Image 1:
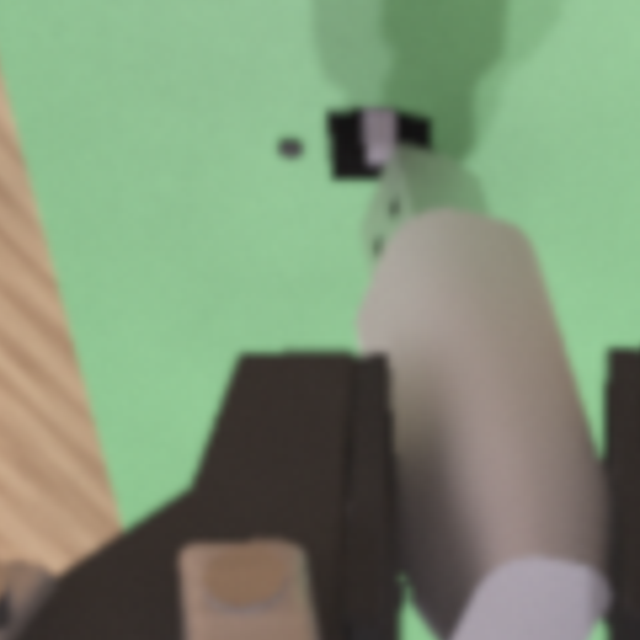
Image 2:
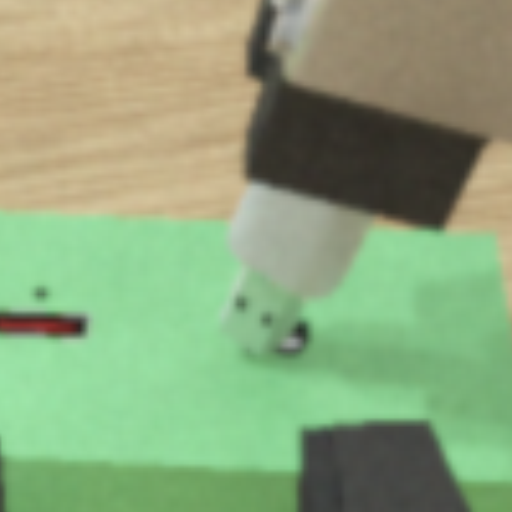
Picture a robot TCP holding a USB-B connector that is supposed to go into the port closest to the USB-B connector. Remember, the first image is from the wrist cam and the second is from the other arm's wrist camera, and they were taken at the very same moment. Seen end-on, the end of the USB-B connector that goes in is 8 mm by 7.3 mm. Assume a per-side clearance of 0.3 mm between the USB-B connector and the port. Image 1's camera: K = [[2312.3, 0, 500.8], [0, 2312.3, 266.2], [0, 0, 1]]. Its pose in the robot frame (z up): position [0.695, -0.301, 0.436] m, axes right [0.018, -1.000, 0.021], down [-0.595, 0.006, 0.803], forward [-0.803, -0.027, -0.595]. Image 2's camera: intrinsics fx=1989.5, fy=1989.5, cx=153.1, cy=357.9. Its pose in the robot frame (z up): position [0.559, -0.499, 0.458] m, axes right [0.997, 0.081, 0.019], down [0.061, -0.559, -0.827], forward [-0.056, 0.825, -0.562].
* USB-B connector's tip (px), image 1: (421, 194)
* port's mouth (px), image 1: (380, 144)
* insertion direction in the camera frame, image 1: [-0.02, -0.80, 0.60]
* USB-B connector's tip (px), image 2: (251, 330)
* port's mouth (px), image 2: (273, 335)
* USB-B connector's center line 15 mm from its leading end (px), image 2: (294, 239)
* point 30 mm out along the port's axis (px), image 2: (287, 114)
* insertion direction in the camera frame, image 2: [-0.02, 0.83, 0.56]
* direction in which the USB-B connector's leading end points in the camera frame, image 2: [-0.30, 0.68, 0.67]
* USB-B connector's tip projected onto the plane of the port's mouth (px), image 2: (250, 348)
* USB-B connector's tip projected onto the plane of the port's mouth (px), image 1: (421, 167)
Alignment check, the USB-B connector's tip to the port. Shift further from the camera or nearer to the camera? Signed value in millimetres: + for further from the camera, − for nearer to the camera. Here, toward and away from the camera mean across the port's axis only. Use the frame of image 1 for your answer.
-3
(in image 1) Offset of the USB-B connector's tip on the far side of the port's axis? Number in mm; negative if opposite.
3
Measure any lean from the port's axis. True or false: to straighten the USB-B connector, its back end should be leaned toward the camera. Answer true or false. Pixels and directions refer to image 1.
false
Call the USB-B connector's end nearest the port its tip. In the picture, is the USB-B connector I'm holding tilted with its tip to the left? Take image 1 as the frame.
Yes
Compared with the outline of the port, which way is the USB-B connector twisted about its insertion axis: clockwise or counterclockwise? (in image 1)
It's twisted clockwise.
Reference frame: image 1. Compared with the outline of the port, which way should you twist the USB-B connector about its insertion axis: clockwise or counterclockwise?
Twist it counterclockwise.
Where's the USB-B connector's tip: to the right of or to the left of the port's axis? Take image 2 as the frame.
left
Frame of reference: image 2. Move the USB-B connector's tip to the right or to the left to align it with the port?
right
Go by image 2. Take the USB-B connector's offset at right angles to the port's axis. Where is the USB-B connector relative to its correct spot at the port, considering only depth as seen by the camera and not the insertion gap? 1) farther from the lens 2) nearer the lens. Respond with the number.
2
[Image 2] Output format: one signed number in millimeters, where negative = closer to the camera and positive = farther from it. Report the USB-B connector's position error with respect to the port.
-3
